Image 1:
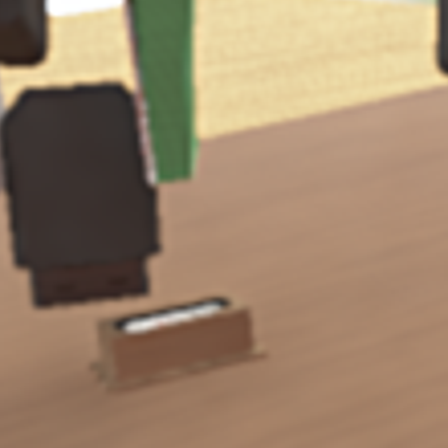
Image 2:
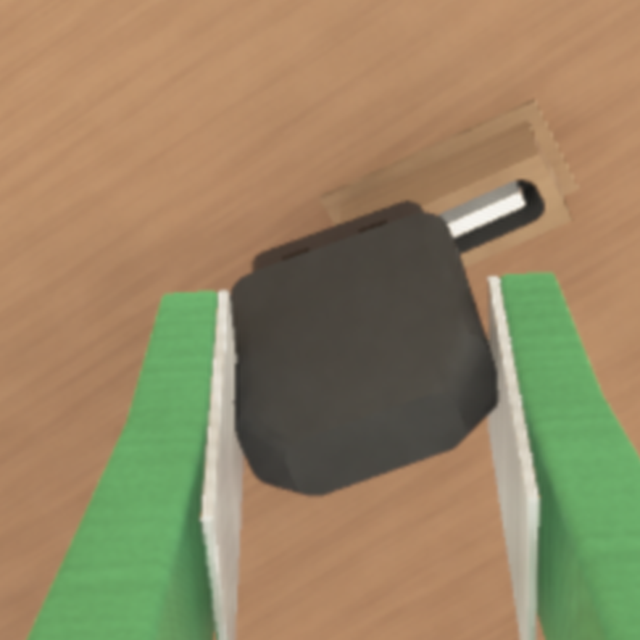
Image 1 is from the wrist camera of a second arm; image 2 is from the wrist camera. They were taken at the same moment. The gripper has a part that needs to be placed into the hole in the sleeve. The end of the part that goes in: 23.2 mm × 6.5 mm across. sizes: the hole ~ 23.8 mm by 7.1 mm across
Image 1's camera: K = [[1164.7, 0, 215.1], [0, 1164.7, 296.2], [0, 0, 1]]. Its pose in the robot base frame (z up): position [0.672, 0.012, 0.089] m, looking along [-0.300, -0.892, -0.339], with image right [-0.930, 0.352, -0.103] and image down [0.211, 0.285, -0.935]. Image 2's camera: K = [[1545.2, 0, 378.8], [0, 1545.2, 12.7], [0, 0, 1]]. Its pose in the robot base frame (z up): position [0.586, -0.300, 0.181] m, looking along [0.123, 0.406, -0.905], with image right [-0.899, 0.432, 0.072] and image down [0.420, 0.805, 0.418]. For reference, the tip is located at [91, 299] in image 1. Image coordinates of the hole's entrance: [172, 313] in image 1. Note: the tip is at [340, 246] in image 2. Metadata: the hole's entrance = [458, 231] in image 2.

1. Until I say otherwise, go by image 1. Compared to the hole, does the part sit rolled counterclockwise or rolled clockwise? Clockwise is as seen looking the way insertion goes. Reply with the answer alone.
clockwise
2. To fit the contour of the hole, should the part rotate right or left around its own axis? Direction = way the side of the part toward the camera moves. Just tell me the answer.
right
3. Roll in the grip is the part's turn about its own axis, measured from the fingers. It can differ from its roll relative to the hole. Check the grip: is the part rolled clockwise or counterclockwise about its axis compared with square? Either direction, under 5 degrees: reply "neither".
counterclockwise
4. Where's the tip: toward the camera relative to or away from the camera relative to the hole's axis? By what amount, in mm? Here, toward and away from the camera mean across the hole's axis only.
away, 3.9 mm
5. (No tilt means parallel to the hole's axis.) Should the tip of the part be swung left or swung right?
It should be swung right.
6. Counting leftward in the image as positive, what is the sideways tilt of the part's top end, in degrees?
-3°
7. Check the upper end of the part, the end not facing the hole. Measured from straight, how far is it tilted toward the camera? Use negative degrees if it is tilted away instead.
-3°
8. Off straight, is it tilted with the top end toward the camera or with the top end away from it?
Top away
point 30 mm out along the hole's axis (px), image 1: [153, 162]
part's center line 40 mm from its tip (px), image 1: [72, 92]
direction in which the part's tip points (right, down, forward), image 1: [0.06, 0.96, 0.28]
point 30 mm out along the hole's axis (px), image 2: [489, 375]
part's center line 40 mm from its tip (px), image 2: [374, 437]
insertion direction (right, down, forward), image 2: [-0.07, -0.42, 0.91]
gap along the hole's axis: 3.7 mm
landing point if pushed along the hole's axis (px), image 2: [338, 230]
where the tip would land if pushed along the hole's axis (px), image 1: [94, 317]
